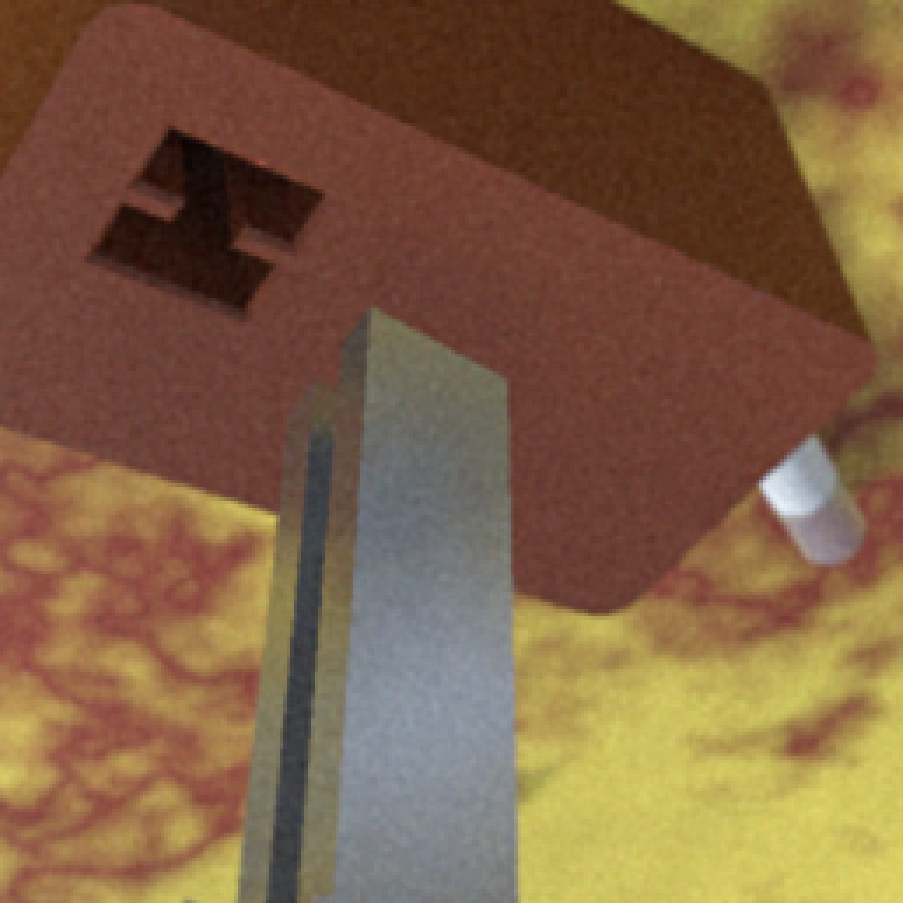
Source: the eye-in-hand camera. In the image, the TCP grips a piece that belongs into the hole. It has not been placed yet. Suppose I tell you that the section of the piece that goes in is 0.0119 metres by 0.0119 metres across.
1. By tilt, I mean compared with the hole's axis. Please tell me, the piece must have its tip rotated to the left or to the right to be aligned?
To the left.

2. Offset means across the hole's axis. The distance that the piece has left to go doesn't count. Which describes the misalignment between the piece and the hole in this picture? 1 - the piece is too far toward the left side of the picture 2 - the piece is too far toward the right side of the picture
2

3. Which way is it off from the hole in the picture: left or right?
Right

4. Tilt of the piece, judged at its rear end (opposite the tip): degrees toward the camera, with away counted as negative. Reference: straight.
6°

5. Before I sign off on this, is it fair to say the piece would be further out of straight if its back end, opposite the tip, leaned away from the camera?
No

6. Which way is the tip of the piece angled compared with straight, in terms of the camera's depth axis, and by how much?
Away from the camera, 6°

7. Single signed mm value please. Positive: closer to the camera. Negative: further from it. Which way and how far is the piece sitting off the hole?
-5

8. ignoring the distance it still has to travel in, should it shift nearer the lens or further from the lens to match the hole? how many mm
nearer the lens, 5 mm
